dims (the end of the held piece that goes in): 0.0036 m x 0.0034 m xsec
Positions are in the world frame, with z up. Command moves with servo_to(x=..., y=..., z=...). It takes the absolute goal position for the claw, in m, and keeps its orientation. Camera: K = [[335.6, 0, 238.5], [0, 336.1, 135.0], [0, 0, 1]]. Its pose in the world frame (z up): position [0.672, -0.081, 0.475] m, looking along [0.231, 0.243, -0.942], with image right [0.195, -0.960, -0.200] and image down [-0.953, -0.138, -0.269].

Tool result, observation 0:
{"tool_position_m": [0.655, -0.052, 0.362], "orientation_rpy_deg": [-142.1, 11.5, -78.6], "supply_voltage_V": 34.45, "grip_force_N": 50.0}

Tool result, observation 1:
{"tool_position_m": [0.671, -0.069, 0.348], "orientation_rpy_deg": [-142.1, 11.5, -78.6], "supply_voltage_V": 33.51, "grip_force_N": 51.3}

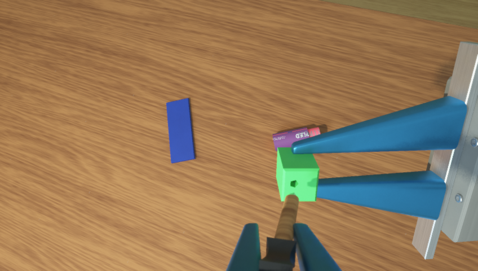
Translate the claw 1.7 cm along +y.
servo_to(x=0.671, y=-0.052, z=0.348)
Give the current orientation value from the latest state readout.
[-142.1, 11.5, -78.6]
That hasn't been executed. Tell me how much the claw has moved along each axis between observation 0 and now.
[0.016, -0.017, -0.014]
